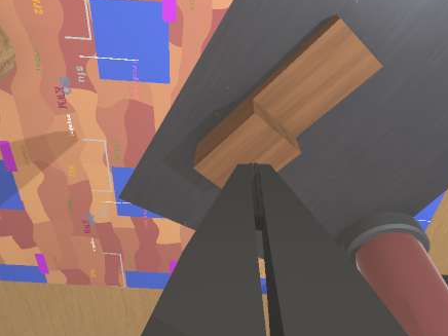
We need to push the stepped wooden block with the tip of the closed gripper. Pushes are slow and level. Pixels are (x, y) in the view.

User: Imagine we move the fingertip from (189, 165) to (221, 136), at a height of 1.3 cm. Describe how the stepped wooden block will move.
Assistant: It slides, and turns clockwise by about 10° (seen from above).
